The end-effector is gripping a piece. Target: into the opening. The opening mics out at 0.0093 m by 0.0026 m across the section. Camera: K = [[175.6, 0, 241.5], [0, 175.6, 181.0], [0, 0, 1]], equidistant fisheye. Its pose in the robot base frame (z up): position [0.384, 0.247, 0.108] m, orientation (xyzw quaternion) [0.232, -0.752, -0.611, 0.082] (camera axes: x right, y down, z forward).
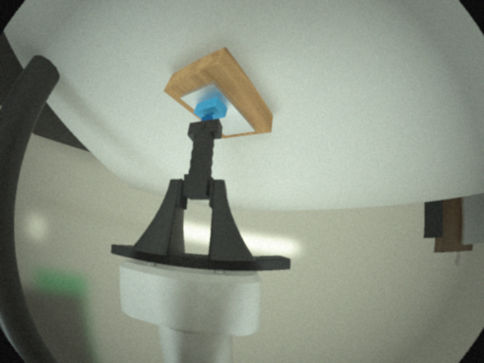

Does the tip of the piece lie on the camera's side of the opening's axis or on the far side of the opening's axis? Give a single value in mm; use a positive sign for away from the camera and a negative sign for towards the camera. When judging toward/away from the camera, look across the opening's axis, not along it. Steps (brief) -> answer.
Tip at [207, 116], opening at [209, 114]
Gap along the axis ≈ 2.7 mm
Pushed straight in, it lands at [208, 113]
Its miss has a component of 0.7 px towards the camera
Scale that way ≈ 0.7 px/mm
Offset = 0.7 / 0.7 = 1.0 mm
So: -1.0
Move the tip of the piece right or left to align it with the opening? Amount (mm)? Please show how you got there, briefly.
Tip at [207, 116], opening at [209, 114]
Gap along the axis ≈ 2.7 mm
Pushed straight in, it lands at [208, 113]
Its miss has a component of 1.2 px left
Scale that way ≈ 1.29 px/mm
Offset = 1.2 / 1.29 = 0.9 mm
So: 0.9 mm right
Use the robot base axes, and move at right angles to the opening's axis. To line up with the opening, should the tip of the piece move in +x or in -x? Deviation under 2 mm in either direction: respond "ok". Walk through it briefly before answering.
Move right ≈ 0.9 mm, along [-0.99, -0.14, 0.00]
Move away from the camera ≈ 1.0 mm, along [-0.14, 0.99, 0.00]
x: 0.9 × -0.99 + 1.0 × -0.14 = -1.0 mm
So: ok
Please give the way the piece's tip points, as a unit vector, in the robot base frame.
[0.09, 0.15, -0.98]
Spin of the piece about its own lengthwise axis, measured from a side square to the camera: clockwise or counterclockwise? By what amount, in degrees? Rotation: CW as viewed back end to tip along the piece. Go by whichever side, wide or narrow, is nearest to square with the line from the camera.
Unclear from this view: probably between 7° clockwise and 33° counterclockwise. A closer look or another angle would help.
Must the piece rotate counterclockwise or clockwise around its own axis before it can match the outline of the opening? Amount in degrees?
Unclear from this view: probably between 7° clockwise and 32° counterclockwise. A closer look or another angle would help.
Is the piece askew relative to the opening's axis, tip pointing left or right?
Left
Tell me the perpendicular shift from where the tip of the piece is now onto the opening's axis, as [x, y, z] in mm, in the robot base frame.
[-1.1, 0.8, 0.0]
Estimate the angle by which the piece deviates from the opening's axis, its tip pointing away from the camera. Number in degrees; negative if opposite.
8
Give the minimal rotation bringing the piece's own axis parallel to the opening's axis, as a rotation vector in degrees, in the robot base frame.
[-9, 5, 0]
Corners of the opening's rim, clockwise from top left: [203, 115], [212, 112], [214, 114], [205, 117]
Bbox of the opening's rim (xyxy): [203, 112, 214, 117]
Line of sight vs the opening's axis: 57°
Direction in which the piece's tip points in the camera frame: [0.01, -0.94, 0.33]
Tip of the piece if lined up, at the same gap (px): [208, 117]
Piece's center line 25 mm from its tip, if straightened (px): [198, 145]
